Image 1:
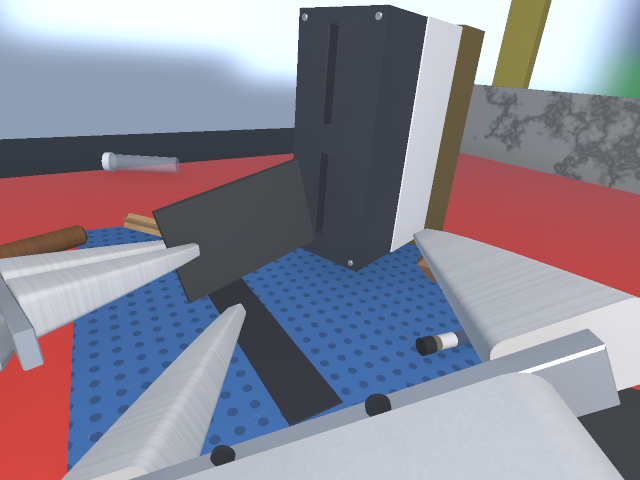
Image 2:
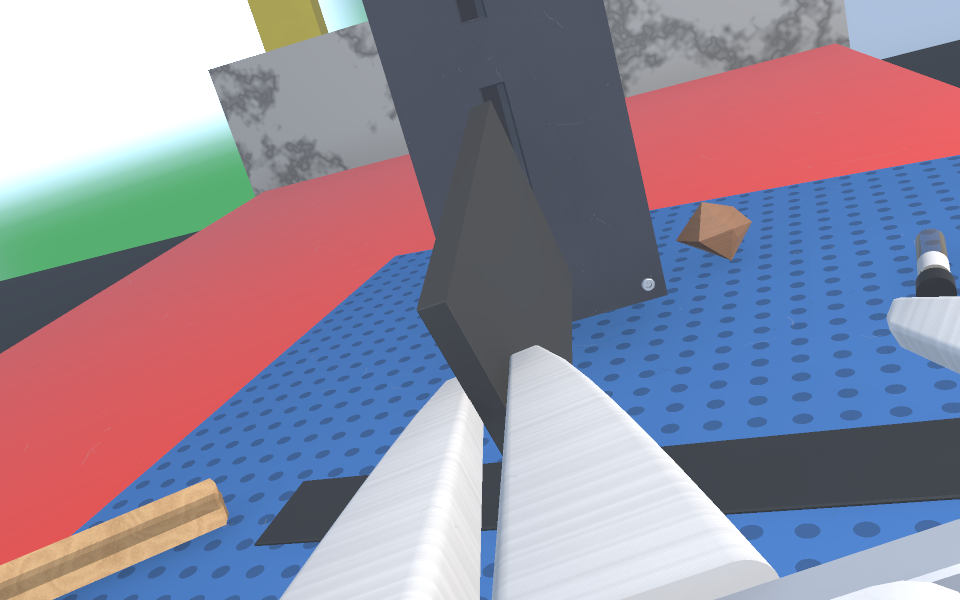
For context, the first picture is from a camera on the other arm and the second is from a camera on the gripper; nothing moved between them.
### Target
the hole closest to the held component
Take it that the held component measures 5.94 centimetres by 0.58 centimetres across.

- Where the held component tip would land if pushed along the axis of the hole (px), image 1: (321,195)
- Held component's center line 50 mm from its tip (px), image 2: (514,293)
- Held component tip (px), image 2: (524,196)
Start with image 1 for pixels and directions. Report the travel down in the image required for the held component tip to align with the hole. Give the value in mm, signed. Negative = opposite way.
0.0
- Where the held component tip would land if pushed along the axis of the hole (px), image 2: (518,185)
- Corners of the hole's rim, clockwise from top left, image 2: (480,90), (503,83), (553,273), (532,279)
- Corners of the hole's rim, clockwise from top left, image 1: (320,153), (328,155), (321,235), (314,232)
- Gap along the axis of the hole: 18.1 mm
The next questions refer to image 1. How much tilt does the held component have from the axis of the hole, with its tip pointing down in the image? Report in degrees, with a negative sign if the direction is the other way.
-6
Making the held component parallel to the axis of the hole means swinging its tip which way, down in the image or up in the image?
Down
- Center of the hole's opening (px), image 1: (321,195)
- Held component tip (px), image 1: (304,200)
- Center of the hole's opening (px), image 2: (518,185)
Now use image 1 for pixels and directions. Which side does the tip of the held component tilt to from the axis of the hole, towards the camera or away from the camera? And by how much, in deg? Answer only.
Towards, 17°
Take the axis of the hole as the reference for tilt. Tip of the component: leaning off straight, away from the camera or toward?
Toward
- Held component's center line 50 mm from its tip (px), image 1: (241,228)
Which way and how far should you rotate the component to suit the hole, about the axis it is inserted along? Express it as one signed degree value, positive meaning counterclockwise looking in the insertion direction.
-9°
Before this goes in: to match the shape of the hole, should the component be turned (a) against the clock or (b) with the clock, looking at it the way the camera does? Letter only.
b
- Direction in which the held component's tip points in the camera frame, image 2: [0.09, -0.56, 0.83]
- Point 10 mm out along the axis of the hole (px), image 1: (312,198)
